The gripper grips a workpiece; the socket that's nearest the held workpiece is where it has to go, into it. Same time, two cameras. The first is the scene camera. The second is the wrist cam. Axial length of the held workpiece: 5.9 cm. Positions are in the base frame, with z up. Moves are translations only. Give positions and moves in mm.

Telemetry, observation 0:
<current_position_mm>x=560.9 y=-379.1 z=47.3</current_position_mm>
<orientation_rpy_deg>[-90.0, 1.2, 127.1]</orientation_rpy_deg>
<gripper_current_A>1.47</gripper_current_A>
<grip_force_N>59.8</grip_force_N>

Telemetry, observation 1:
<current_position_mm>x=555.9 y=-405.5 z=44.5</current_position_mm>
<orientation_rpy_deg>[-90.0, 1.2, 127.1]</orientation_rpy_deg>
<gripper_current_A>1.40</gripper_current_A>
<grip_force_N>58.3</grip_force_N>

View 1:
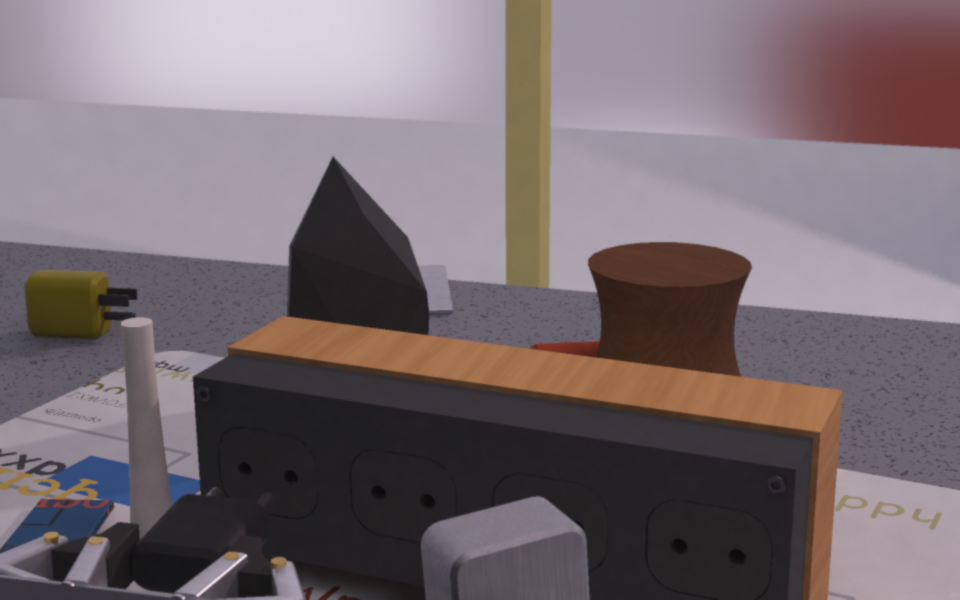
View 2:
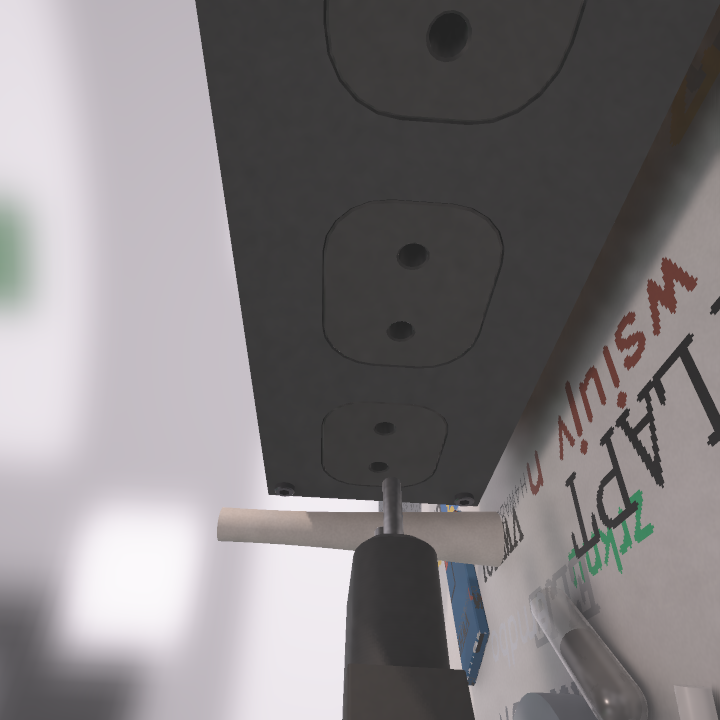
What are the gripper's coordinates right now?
x=555.9 y=-405.5 z=44.5
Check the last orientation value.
[-90.0, 1.2, 127.1]
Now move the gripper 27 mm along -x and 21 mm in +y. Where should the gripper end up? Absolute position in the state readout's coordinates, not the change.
x=528.9 y=-384.5 z=44.5
